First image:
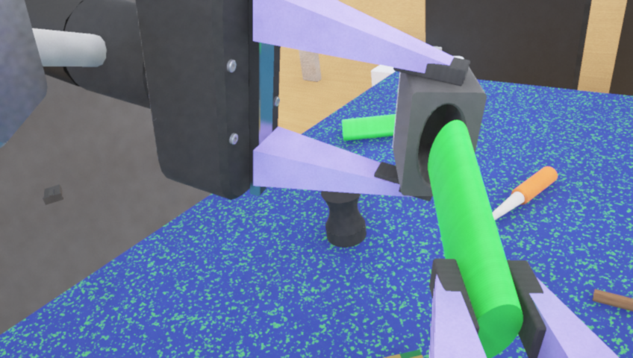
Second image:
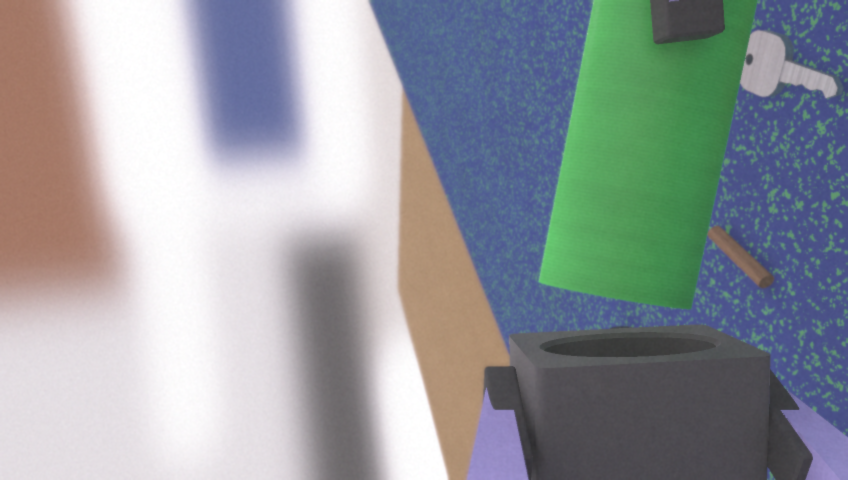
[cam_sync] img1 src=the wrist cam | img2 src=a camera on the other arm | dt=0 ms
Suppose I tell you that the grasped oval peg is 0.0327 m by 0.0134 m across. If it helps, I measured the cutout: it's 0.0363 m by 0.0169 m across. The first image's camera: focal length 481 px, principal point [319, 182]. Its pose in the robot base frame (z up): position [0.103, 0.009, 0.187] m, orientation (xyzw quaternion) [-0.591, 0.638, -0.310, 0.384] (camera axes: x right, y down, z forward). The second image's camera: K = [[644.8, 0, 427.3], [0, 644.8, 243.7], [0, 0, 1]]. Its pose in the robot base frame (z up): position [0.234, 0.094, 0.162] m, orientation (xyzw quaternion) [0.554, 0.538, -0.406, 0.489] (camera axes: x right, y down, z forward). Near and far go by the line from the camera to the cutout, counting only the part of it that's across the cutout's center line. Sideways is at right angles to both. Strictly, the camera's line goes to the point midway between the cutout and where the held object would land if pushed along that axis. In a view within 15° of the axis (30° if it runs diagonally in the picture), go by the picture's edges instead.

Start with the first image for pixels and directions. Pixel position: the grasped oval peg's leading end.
[447, 155]

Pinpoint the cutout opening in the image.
[441, 148]

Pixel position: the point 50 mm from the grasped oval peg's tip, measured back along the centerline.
[476, 272]

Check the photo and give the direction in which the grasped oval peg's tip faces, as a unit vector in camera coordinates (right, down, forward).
[0.02, -0.73, 0.69]

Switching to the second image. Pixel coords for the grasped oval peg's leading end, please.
[615, 295]

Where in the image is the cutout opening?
[629, 343]

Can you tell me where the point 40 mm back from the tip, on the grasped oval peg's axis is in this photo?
[655, 101]

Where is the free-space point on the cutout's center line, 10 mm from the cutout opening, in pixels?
[629, 296]

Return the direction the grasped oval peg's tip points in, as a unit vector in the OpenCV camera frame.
[-0.18, 0.98, 0.08]

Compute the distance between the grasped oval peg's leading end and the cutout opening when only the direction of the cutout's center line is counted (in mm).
10.4 mm

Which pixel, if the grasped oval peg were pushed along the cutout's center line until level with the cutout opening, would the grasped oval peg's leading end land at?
[615, 344]

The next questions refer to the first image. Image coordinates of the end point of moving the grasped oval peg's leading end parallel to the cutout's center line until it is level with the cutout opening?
[442, 141]

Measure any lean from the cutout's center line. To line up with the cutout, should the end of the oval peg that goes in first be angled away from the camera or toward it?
away

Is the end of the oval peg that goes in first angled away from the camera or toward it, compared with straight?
toward

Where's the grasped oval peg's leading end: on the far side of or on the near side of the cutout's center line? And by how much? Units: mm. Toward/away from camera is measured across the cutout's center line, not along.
Near side, 2.7 mm

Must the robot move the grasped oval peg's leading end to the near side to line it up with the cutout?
No

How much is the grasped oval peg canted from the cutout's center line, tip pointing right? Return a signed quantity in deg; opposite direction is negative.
4

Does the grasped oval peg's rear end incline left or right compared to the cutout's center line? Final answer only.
Left
